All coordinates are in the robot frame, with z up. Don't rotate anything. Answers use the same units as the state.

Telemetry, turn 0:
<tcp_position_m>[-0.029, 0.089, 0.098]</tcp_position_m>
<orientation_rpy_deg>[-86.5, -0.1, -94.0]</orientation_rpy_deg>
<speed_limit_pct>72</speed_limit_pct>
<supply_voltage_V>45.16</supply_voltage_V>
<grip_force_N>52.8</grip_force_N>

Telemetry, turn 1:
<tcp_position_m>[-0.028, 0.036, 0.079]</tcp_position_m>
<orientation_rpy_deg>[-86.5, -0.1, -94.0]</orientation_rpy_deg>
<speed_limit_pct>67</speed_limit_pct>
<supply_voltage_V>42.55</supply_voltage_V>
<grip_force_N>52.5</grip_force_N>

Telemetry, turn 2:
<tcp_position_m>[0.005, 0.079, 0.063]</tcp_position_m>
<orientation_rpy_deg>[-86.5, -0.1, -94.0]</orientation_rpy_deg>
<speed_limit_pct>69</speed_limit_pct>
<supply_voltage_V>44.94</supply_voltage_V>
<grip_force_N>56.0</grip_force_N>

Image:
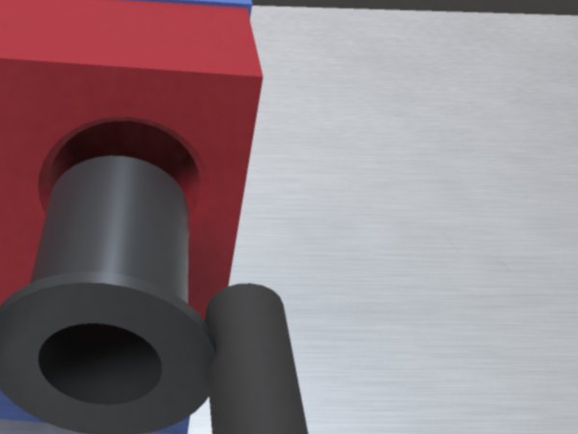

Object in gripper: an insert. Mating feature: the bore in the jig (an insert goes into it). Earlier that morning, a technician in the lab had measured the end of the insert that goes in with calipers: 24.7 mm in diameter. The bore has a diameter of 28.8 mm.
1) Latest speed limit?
69%
